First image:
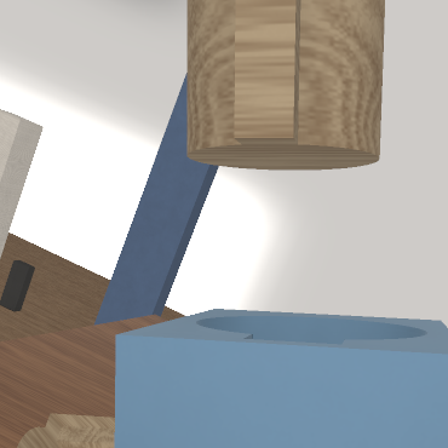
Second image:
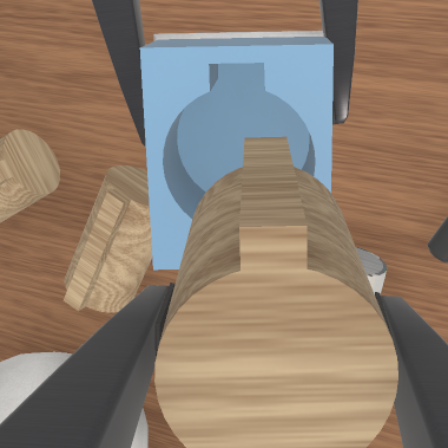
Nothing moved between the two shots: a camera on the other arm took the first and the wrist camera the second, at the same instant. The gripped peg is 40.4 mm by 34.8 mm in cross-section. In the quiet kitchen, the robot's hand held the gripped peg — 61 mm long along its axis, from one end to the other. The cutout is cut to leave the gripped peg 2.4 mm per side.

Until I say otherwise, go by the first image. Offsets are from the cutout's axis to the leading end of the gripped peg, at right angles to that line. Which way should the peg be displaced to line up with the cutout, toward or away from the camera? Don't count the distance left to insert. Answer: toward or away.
toward
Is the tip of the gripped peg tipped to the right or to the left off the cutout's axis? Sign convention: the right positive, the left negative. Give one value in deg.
1
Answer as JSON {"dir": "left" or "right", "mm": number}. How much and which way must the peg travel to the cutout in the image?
{"dir": "right", "mm": 6.2}
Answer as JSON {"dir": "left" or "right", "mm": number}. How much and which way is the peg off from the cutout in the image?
{"dir": "left", "mm": 6.2}
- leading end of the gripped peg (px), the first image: (283, 158)
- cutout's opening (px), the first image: (311, 326)
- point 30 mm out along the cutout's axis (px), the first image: (319, 146)
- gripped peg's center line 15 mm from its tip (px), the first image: (284, 72)
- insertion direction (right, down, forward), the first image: [-0.04, 0.99, 0.14]
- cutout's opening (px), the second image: (238, 162)
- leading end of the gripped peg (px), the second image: (267, 238)
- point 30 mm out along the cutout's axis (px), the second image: (232, 194)
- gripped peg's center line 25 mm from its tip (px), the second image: (270, 282)
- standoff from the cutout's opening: 29.3 mm
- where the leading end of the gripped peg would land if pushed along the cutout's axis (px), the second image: (268, 201)
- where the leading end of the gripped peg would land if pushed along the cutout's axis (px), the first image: (276, 319)
